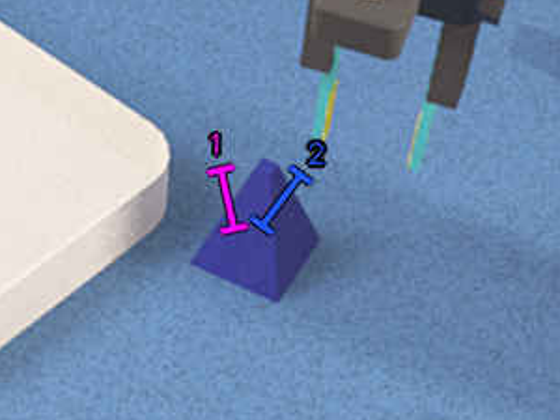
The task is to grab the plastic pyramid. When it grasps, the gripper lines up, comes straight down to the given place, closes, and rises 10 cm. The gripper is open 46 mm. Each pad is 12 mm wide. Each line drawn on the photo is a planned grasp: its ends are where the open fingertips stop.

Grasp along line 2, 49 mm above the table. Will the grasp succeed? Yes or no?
Yes
